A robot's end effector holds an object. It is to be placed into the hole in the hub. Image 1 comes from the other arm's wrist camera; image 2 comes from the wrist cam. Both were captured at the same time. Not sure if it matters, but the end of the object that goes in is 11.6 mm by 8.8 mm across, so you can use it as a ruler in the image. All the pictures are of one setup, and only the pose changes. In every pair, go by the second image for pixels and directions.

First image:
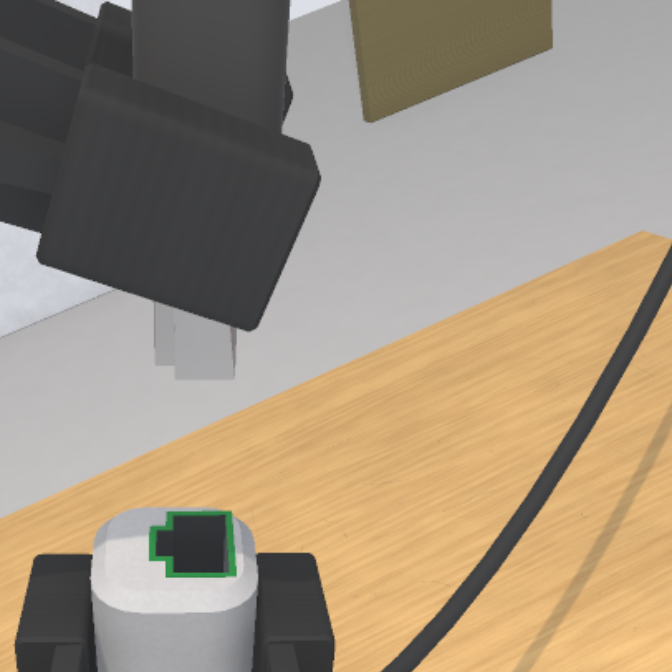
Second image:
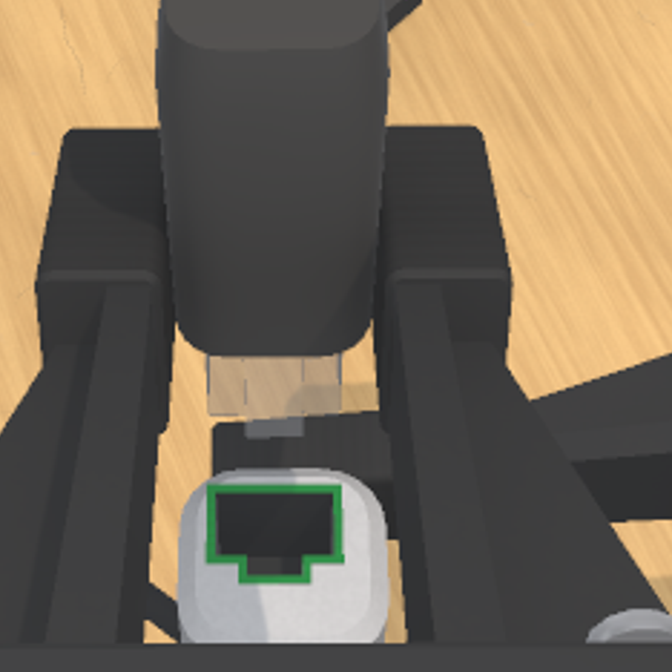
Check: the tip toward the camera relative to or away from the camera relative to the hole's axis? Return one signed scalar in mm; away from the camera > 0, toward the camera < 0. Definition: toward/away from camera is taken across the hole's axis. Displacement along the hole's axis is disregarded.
0.0

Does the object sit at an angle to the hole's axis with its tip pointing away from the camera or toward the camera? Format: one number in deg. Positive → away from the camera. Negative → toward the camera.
0

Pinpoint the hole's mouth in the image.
[274, 523]

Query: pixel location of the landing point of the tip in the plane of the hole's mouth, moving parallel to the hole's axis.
[274, 523]

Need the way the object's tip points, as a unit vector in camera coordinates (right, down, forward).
[0.02, 0.59, 0.80]

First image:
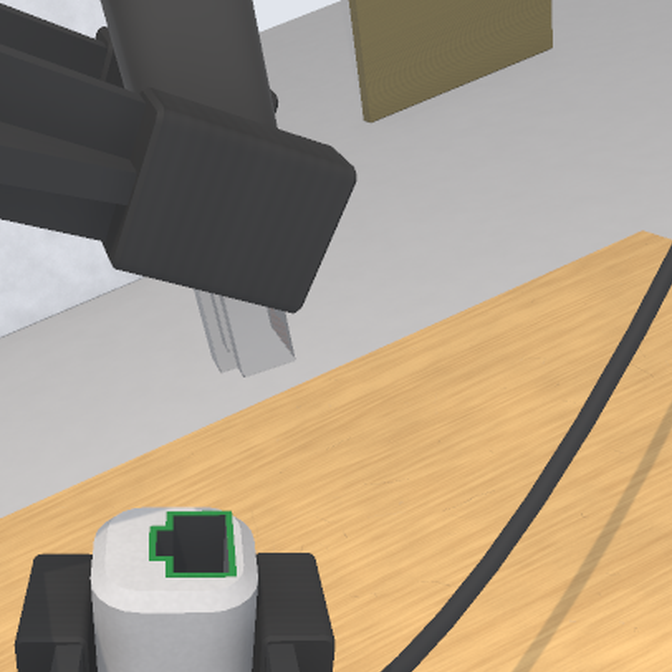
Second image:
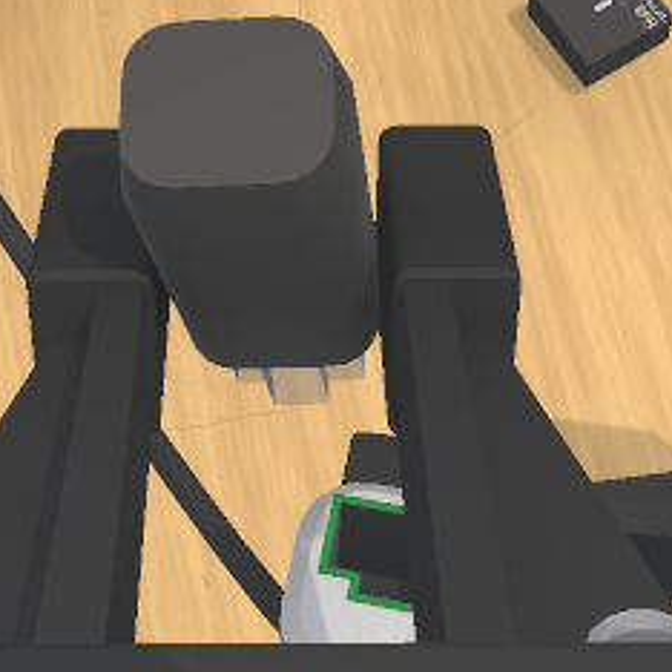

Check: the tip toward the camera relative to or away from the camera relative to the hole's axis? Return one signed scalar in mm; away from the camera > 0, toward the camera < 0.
8.6

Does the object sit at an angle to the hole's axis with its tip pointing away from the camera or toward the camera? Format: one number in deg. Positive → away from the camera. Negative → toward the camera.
15

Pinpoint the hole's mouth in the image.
[395, 545]

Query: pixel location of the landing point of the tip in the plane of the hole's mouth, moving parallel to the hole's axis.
[299, 462]

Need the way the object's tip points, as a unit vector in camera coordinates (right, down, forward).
[0.13, 0.37, 0.92]

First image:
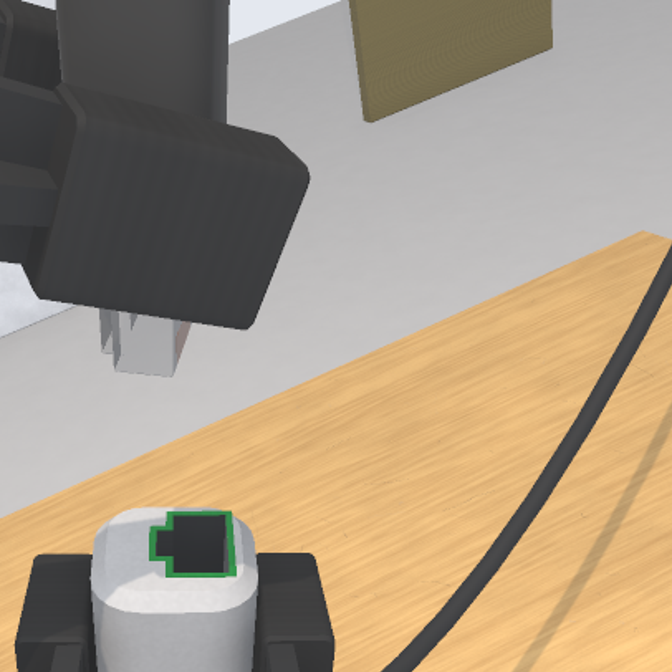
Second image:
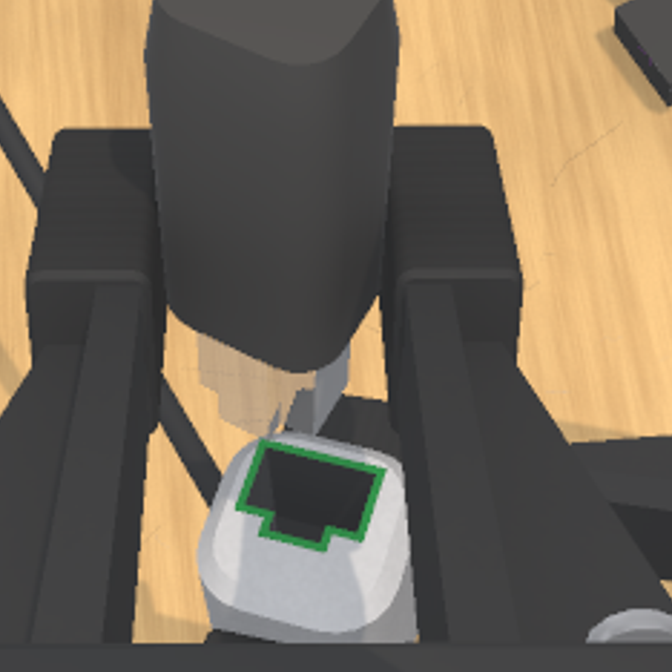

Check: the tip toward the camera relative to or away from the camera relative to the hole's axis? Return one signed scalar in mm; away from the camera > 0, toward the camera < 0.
-5.0

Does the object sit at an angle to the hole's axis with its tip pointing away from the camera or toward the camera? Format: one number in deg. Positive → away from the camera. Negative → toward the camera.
2

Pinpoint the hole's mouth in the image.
[310, 489]

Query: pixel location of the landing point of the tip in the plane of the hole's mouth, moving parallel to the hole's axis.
[293, 534]

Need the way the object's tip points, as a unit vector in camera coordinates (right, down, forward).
[0.02, 0.59, 0.80]
